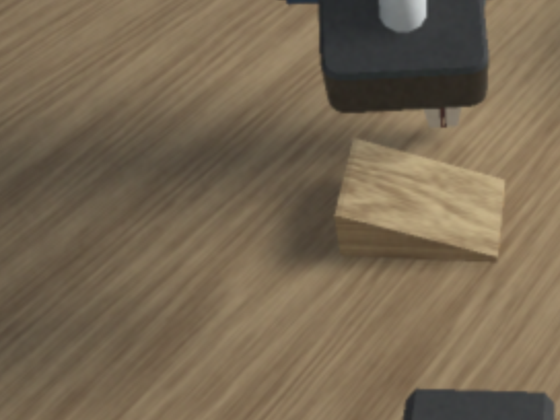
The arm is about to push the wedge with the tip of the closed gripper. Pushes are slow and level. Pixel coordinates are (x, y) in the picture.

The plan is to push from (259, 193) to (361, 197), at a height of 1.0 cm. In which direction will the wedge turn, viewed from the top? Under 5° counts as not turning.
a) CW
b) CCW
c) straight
c
